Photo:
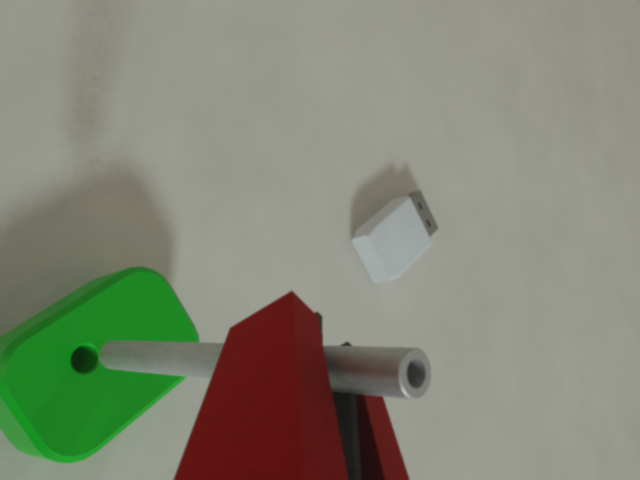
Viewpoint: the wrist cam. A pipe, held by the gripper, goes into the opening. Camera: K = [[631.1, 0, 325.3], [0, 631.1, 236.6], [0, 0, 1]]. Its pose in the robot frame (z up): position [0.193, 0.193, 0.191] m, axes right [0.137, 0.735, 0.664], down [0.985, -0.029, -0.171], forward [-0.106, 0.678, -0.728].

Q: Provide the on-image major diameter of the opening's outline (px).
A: 29
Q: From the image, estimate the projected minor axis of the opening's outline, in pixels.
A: 27
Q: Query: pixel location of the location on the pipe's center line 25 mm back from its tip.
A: (163, 357)
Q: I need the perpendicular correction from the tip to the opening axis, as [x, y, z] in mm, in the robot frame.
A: [0.4, -0.8, 0.0]
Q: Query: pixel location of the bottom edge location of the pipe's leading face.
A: (112, 368)
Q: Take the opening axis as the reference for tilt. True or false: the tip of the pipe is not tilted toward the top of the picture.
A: False
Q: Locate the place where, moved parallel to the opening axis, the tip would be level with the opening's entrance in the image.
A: (88, 356)
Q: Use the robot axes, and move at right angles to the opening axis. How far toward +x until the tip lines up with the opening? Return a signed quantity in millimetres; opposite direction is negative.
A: 0.4
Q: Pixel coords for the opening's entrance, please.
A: (85, 358)
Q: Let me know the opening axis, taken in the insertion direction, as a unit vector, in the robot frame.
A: [0.00, 0.00, -1.00]
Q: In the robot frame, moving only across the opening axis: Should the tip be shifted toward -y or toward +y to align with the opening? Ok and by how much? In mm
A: 0.8 mm -y
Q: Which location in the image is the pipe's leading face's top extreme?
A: (112, 340)
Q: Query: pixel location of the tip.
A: (112, 354)
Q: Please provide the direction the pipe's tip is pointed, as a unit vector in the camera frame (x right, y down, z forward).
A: [-0.68, 0.11, 0.73]
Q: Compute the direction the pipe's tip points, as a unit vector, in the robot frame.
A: [-0.06, -0.01, -1.00]
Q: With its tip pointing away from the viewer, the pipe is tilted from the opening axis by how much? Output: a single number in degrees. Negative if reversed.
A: -0.9
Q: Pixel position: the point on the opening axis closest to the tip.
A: (109, 356)
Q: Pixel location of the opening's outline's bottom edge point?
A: (85, 372)
